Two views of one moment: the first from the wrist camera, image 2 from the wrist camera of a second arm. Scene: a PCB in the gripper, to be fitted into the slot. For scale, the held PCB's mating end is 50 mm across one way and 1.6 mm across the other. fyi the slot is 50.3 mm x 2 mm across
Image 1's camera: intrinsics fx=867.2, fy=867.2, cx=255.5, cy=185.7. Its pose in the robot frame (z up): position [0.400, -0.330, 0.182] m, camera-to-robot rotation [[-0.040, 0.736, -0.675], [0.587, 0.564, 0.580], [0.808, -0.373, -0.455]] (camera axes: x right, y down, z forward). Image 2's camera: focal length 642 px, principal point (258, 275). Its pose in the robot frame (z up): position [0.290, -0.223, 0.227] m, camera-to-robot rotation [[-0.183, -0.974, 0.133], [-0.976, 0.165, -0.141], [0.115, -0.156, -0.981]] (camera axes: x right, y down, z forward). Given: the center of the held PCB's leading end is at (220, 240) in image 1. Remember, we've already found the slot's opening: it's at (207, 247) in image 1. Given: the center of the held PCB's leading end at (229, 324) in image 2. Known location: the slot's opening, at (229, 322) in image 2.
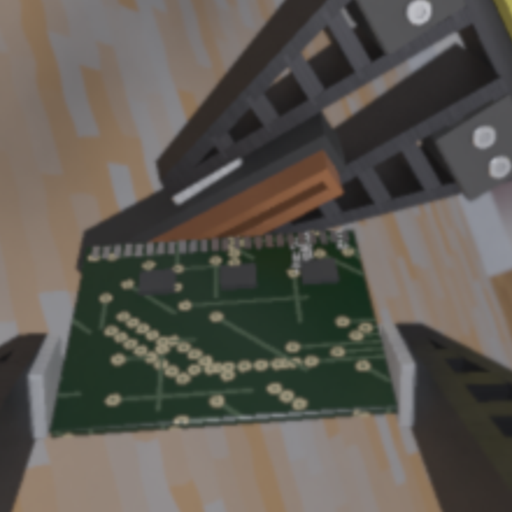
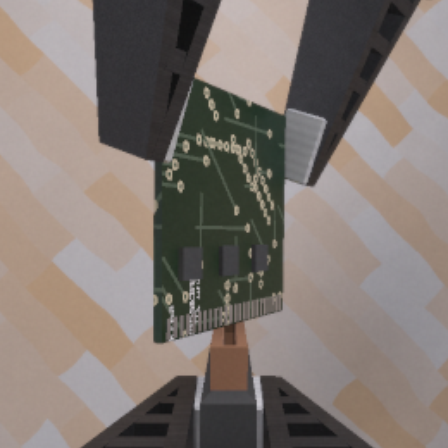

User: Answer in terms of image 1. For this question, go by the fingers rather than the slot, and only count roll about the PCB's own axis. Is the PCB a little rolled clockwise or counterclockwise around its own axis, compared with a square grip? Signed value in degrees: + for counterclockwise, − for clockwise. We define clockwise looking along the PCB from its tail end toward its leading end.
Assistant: +3
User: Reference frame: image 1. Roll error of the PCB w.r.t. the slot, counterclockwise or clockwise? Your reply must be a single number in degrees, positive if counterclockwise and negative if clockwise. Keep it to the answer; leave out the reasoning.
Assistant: -28
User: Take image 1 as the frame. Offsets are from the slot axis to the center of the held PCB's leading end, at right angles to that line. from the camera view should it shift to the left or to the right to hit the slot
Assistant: to the left
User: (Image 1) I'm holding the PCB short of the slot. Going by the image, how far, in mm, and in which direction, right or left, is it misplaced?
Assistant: 2.5 mm, right
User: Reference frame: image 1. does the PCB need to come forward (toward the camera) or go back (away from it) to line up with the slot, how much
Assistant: back, 1.5 mm
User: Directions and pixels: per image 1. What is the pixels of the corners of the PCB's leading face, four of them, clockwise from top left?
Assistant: (89, 246), (351, 228), (351, 235), (90, 253)
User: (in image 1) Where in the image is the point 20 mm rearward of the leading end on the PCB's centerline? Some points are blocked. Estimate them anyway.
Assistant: (222, 310)
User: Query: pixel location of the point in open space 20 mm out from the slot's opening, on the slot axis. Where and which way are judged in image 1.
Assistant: (207, 317)
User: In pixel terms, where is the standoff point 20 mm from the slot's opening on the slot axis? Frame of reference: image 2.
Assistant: (230, 224)
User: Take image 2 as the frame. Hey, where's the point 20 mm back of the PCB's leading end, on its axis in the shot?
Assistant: (230, 223)
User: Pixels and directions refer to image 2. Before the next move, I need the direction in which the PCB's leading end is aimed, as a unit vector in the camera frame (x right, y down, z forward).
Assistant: [-0.01, 1.00, 0.07]
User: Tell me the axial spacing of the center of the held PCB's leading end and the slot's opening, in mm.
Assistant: 0.1
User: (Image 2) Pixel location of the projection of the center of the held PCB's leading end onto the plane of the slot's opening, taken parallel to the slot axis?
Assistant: (229, 325)
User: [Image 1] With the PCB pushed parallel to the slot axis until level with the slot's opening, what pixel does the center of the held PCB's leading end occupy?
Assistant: (220, 240)
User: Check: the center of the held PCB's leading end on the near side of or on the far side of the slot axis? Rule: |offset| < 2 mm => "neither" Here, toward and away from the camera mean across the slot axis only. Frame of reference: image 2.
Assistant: near side
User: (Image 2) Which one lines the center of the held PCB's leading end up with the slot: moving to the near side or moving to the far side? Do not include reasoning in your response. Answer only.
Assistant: far side
